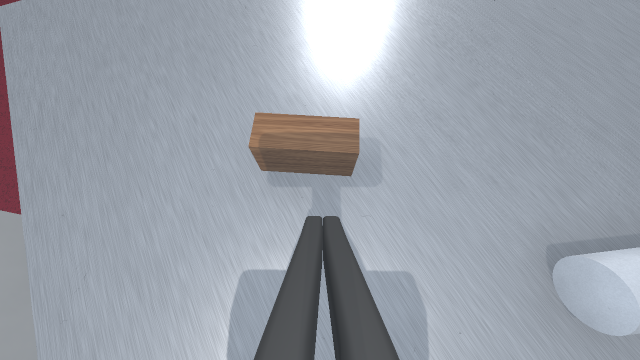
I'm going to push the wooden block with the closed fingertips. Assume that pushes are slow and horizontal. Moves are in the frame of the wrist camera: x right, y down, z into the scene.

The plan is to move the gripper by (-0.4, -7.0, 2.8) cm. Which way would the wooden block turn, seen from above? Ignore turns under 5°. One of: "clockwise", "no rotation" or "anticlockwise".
anticlockwise

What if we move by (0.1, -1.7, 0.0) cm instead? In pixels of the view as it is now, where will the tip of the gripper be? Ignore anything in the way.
(323, 200)

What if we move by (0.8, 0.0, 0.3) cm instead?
(334, 228)

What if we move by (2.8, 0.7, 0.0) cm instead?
(368, 241)

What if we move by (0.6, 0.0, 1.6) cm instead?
(331, 225)

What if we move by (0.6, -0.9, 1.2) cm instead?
(331, 212)

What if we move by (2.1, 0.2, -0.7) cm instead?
(358, 234)
